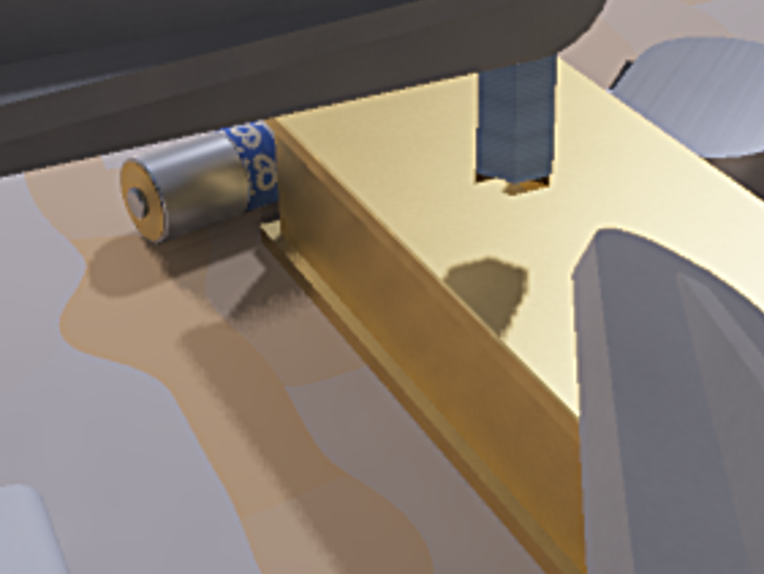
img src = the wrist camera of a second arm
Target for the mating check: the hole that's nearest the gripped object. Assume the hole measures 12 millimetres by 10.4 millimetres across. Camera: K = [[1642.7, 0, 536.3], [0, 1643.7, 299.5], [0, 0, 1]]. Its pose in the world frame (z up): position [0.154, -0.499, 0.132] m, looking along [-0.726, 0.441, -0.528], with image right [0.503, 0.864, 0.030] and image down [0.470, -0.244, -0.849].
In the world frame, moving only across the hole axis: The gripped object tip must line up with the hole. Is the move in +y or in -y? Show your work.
Move right ≈ -0.3 mm, along [0.50, 0.86, 0.00]
Move away from the camera ≈ 16.1 mm, along [-0.86, 0.50, 0.00]
y: -0.3 × 0.86 + 16.1 × 0.5 = 7.8 mm
Answer: +y
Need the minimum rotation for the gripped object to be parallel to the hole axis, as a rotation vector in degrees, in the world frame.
[0, 0, 0]
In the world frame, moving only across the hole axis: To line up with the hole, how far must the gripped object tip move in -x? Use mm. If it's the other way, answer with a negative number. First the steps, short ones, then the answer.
Move right ≈ -0.3 mm, along [0.50, 0.86, 0.00]
Move away from the camera ≈ 16.1 mm, along [-0.86, 0.50, 0.00]
x: -0.3 × 0.5 + 16.1 × -0.86 = -14.0 mm
Answer: 14.0
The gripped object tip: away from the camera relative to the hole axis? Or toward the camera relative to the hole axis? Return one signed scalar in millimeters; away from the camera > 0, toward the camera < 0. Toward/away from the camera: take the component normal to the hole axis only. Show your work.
Tip at [514, 163], hole at [512, 175]
Gap along the axis ≈ 10.2 mm
Pushed straight in, it lands at [513, 233]
Its miss has a component of 57.4 px toward the camera
Scale that way ≈ 3.56 px/mm
Offset = 57.4 / 3.56 = 16.1 mm
Answer: -16.1
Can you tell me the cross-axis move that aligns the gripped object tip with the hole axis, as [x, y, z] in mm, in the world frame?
[-14.1, 7.8, 0.0]
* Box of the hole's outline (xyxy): [474, 156, 550, 194]
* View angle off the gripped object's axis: 63°
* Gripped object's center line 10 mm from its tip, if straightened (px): [516, 91]
